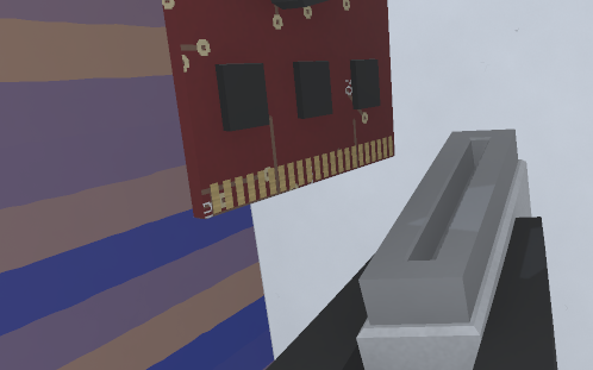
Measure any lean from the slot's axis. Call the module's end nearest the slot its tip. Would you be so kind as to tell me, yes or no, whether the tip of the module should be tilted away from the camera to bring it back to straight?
Yes
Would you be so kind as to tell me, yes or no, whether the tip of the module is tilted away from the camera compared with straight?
No
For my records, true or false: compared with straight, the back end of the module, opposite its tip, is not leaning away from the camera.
False
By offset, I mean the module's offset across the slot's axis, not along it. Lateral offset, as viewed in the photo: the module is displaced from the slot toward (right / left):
Left
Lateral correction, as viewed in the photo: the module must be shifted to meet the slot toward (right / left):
Right
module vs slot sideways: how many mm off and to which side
20.8 mm, left
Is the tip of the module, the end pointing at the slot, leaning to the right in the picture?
No
